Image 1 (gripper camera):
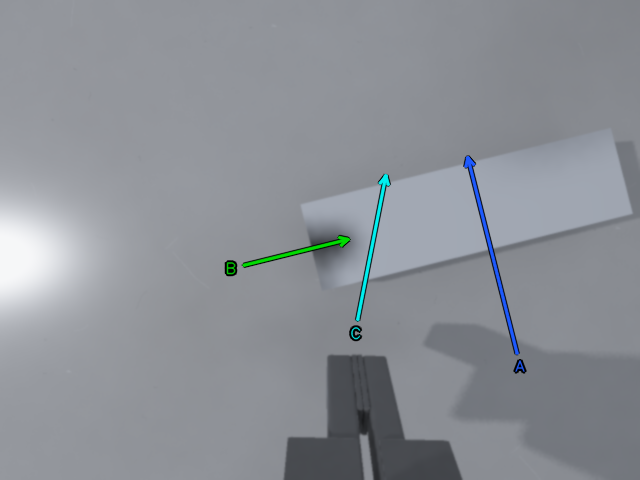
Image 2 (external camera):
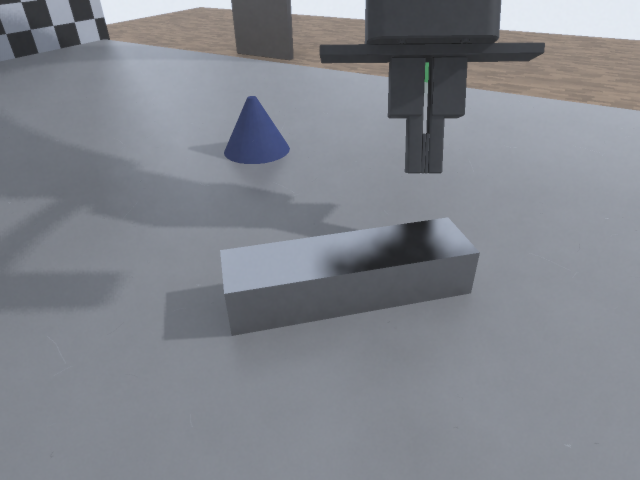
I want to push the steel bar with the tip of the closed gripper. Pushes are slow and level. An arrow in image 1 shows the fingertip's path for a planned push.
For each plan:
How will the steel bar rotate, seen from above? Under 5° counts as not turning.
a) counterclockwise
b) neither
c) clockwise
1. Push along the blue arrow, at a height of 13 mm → a
